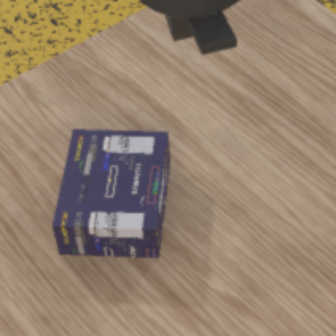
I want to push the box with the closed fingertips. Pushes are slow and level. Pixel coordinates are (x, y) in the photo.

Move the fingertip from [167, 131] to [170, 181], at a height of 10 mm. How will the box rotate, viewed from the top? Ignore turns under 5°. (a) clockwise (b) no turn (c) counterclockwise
a
